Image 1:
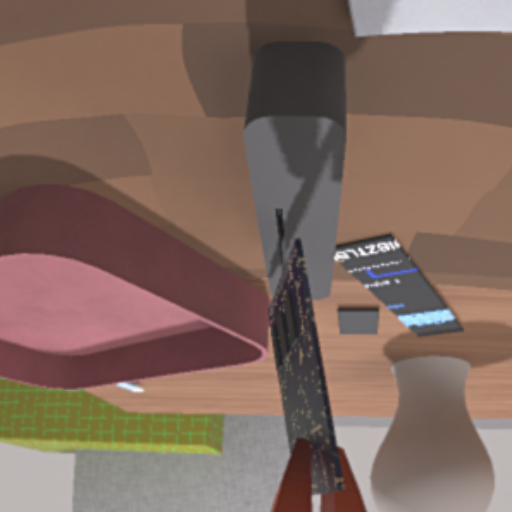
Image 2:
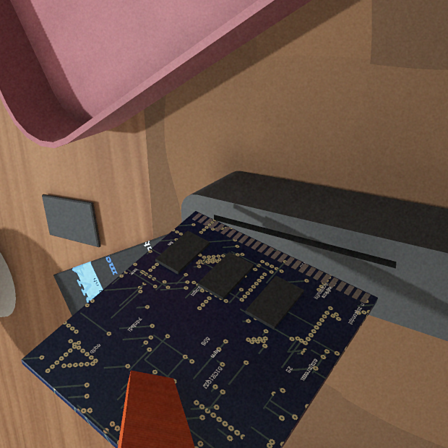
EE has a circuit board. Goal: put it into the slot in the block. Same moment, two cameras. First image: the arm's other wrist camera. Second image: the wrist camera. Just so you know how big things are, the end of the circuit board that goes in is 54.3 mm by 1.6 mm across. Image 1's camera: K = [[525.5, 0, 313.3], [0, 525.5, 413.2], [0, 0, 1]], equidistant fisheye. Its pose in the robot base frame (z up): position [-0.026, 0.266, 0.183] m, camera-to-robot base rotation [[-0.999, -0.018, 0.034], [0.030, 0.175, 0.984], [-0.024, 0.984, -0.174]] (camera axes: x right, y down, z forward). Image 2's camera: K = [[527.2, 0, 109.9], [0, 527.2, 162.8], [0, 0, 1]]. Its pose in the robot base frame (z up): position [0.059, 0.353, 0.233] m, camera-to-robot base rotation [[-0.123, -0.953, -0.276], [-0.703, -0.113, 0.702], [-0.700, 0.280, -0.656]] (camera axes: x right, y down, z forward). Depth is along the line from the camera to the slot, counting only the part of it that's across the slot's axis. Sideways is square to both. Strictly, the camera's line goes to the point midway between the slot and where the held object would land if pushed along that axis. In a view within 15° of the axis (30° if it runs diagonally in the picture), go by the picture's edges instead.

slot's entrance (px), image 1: [283, 252]
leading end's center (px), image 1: [281, 279]
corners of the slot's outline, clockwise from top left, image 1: [275, 209], [282, 209], [288, 285], [283, 285]
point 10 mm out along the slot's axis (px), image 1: [281, 280]
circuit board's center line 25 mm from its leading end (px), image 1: [293, 352]
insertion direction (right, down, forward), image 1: [0.02, -0.98, 0.17]
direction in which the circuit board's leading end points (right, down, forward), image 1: [-0.16, -0.97, 0.15]
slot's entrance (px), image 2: [293, 238]
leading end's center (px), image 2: [276, 251]
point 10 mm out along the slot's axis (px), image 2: [276, 251]
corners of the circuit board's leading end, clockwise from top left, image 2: [197, 211], [375, 295], [374, 300], [197, 215]
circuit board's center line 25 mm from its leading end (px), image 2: [226, 305]
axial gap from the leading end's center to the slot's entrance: 9.6 mm
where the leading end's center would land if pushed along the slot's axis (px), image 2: [293, 238]
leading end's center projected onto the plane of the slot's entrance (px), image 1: [283, 253]
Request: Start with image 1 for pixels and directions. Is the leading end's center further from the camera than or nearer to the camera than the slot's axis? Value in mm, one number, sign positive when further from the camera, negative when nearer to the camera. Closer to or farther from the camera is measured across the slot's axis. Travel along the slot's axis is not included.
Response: 0.2
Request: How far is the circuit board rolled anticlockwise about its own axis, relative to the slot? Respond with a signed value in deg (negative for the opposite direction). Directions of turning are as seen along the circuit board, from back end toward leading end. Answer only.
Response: -12
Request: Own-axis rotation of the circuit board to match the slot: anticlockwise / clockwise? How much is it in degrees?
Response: 12° anticlockwise
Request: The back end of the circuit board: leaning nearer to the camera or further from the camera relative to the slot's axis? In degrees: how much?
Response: 0°
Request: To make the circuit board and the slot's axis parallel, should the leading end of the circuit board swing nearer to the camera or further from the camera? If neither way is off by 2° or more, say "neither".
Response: neither
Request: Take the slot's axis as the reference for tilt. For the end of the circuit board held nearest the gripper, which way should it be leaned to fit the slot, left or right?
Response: left
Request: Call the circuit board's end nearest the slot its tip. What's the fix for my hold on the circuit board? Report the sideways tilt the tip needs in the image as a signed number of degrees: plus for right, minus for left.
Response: 11°
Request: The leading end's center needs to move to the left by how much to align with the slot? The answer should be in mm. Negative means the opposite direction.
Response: 0.0
